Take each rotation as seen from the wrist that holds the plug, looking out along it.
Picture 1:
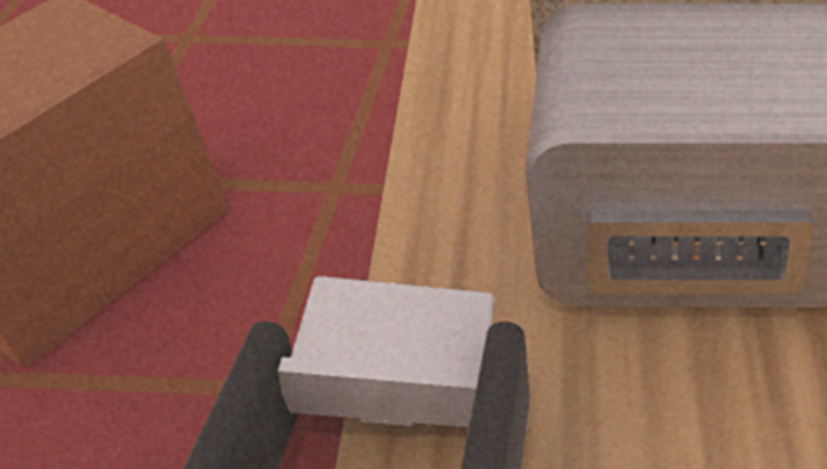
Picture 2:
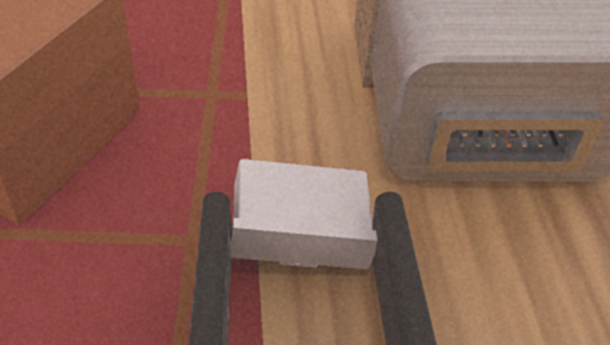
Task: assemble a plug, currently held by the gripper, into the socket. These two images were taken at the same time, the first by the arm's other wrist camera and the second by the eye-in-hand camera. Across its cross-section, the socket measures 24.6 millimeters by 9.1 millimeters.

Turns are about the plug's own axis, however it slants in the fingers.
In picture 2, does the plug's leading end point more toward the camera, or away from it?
away

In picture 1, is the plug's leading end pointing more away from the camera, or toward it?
away

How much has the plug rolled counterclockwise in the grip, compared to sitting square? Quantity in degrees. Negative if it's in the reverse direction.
-9

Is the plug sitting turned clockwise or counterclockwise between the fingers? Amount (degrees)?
9 degrees clockwise
